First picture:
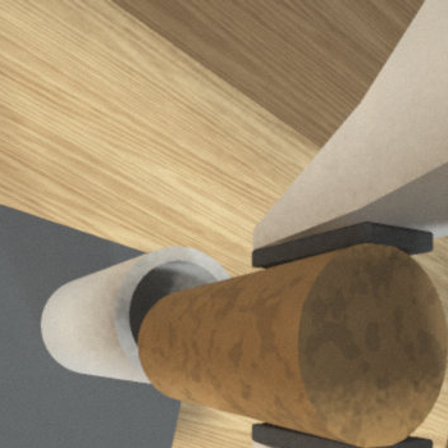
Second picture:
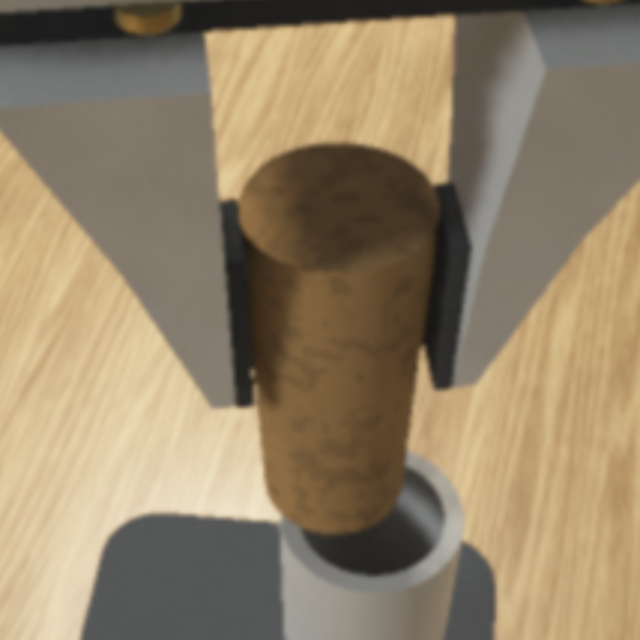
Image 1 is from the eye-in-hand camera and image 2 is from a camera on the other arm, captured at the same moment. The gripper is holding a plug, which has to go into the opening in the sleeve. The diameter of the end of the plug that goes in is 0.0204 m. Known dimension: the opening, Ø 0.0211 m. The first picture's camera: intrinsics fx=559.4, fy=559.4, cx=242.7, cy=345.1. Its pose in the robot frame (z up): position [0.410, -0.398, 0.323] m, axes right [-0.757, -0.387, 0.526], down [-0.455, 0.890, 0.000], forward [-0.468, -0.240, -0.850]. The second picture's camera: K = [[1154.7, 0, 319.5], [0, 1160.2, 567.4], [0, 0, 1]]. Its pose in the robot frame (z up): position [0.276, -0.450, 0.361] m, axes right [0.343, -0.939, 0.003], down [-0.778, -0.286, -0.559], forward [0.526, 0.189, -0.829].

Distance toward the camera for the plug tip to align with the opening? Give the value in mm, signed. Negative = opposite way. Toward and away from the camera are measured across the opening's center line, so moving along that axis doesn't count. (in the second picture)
0.9
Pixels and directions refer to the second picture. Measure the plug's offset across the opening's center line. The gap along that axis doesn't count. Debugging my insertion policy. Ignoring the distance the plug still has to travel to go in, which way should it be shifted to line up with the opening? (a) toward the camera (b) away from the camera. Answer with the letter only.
a
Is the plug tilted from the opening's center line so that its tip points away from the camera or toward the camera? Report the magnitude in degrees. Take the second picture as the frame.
Toward, 0.6°
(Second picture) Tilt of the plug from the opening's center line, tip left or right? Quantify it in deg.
Right, 0.1°
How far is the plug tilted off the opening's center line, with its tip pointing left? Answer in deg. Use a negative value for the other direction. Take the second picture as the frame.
-0.1
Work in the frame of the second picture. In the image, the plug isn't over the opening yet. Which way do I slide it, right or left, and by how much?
Right, 5.6 mm
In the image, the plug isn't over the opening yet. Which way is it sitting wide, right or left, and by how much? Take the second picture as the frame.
Left, 5.6 mm
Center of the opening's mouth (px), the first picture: (182, 316)
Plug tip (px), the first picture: (190, 345)
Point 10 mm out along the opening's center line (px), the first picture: (207, 314)
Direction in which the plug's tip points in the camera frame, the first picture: [-0.52, 0.00, 0.86]
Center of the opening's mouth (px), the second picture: (371, 514)
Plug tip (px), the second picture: (333, 477)
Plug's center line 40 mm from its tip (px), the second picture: (338, 247)
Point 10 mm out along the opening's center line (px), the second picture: (374, 470)
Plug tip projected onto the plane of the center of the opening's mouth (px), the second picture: (333, 508)
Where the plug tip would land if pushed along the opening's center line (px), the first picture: (173, 345)
